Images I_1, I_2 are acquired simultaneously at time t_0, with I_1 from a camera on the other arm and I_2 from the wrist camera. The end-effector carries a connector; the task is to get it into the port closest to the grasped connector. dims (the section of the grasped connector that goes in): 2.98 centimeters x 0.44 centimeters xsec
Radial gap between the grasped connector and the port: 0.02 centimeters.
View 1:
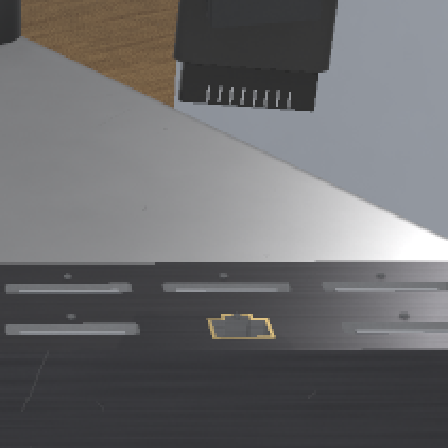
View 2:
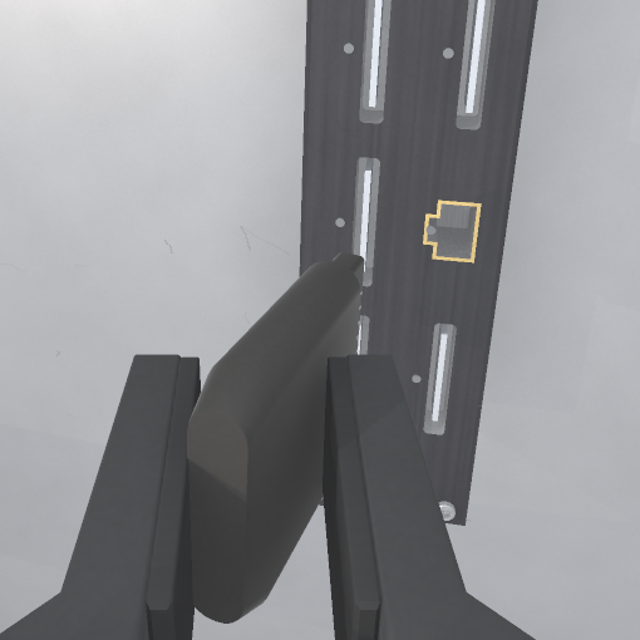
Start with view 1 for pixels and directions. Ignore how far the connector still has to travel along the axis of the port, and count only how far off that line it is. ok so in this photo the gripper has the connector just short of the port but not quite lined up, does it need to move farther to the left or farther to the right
farther to the left
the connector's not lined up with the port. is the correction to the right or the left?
to the left
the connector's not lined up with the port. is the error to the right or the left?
to the right
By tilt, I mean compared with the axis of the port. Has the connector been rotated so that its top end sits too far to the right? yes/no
yes
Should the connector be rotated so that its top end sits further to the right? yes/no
no
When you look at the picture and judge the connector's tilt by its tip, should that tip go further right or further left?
The tip should go further right.
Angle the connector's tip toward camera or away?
away
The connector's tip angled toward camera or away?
toward
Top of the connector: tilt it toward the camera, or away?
Toward
